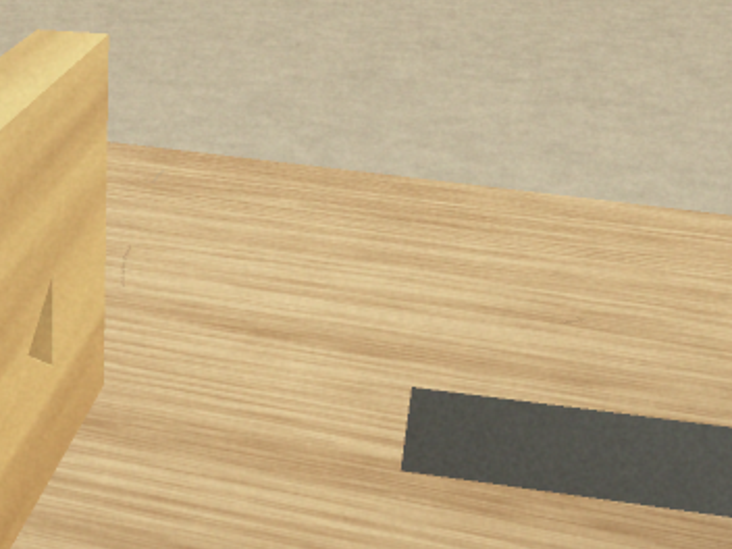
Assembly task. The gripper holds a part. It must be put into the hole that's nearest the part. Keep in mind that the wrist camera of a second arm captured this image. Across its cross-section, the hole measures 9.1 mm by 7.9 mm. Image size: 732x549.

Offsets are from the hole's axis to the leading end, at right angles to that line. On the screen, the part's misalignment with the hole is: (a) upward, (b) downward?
(b) downward
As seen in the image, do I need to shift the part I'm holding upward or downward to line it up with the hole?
upward
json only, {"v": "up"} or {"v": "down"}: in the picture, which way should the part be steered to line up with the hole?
{"v": "up"}
